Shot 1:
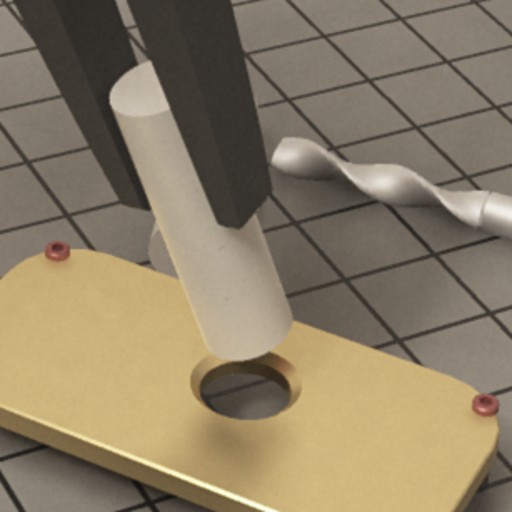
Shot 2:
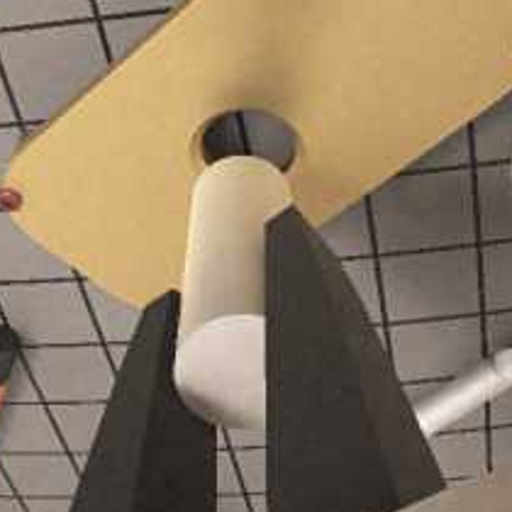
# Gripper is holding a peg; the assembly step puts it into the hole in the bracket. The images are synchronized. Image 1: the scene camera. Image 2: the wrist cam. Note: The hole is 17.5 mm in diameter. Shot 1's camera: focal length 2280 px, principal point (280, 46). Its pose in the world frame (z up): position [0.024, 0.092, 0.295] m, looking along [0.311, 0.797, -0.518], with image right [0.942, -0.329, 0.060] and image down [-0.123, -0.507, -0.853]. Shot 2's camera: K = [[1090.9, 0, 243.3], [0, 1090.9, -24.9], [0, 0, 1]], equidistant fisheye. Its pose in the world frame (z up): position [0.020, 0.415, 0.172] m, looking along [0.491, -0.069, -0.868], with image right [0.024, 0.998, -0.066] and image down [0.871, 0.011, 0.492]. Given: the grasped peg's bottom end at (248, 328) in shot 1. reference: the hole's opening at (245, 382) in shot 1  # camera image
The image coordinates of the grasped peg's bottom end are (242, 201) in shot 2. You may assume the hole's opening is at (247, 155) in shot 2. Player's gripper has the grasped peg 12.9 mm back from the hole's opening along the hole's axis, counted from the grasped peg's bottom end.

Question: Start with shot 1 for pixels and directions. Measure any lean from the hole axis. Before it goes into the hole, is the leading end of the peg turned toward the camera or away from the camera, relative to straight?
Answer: away

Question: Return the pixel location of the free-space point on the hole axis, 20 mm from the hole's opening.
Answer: (251, 297)

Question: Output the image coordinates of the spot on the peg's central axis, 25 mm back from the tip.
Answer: (209, 225)

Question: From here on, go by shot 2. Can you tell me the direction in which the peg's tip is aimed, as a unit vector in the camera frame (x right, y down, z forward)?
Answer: [0.00, -0.18, 0.98]

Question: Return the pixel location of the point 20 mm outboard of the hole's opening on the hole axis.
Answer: (239, 230)

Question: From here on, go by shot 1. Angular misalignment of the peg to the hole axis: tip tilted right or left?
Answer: right

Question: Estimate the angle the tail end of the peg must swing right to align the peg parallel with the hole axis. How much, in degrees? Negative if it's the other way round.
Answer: 19

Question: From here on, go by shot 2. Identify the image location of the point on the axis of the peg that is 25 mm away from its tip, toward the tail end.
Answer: (242, 264)

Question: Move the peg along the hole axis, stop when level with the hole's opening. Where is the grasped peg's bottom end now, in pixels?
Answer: (247, 154)

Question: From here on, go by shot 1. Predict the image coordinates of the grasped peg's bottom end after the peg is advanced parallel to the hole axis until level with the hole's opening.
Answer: (245, 383)
